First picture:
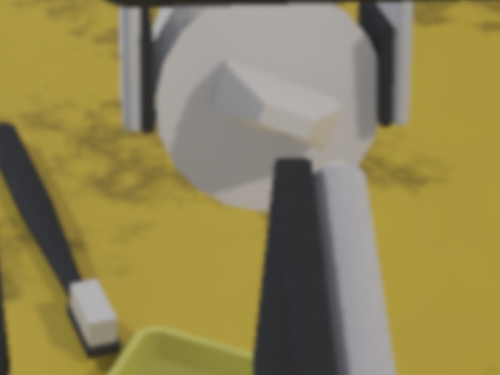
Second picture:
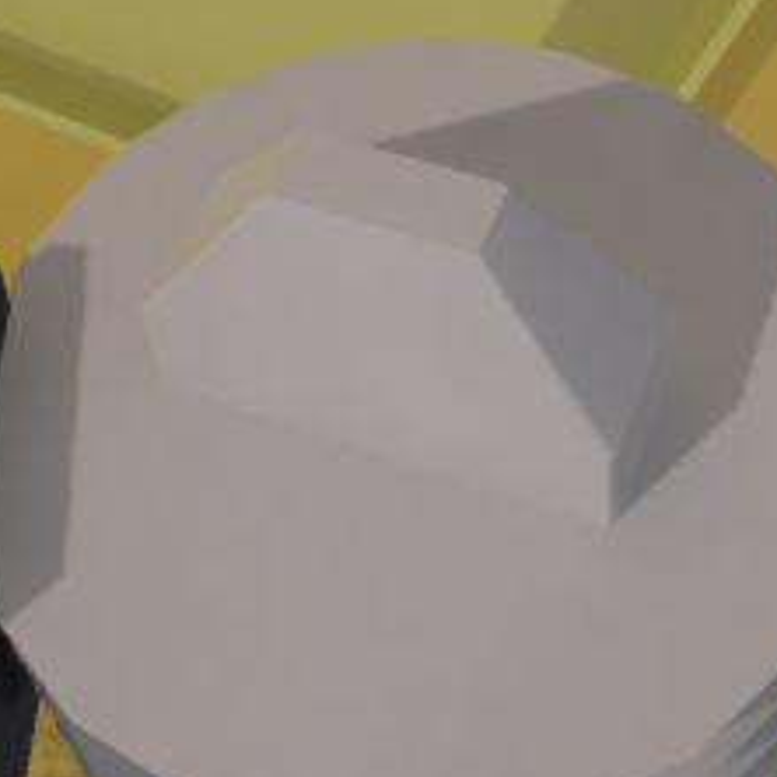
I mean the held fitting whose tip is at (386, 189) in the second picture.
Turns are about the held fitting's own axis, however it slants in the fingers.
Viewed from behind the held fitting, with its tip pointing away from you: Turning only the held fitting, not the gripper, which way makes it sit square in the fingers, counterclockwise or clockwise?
Clockwise
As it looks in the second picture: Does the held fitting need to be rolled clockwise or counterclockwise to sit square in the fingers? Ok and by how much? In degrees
Counterclockwise, 22°
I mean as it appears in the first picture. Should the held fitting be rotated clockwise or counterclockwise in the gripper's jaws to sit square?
Counterclockwise
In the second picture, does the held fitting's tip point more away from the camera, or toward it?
Toward
